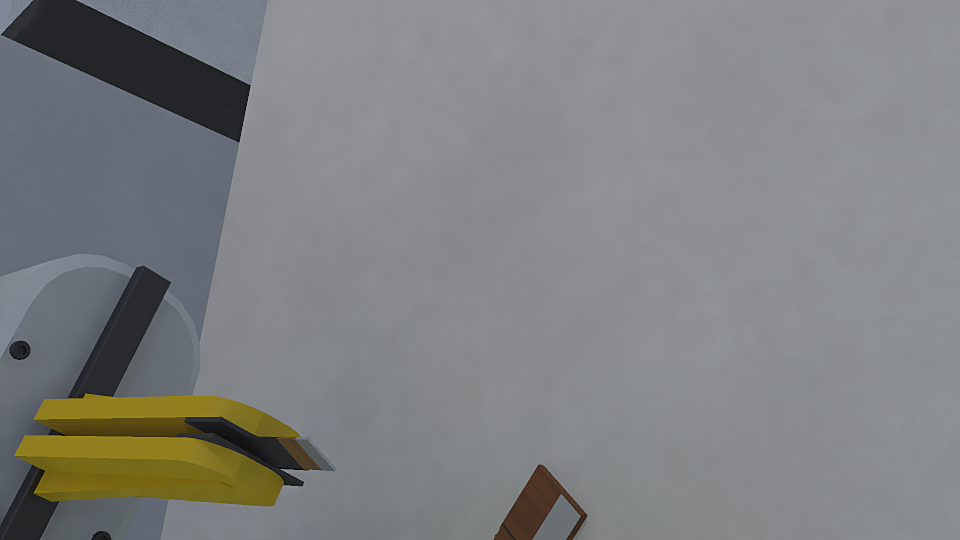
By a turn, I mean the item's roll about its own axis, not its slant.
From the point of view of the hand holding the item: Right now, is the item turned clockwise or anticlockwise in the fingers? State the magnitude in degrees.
17° anticlockwise
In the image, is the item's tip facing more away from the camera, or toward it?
toward
